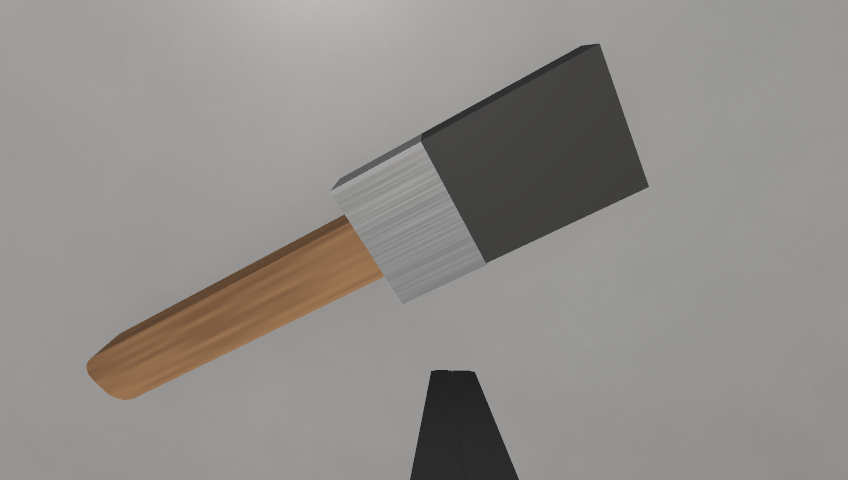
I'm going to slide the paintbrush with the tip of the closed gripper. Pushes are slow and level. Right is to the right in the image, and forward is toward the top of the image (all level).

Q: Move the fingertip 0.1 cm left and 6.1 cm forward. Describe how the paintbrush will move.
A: It slides, and turns counterclockwise by about 15° (seen from above).

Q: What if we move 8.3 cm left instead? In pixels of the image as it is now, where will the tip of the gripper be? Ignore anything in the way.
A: (193, 373)

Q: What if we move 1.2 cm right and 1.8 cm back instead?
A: (487, 418)

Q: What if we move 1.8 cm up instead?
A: (456, 419)
